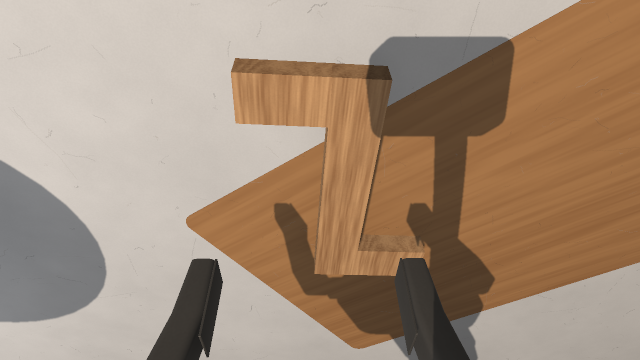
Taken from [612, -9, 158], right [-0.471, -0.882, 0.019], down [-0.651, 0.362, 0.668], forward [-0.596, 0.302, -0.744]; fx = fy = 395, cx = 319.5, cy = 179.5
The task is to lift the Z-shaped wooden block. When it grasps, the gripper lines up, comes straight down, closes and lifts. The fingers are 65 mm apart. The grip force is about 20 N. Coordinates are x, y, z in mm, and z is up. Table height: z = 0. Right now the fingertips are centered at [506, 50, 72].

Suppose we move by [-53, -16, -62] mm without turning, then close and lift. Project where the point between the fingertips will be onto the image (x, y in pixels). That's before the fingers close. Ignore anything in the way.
[381, 217]

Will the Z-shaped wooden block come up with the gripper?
No.
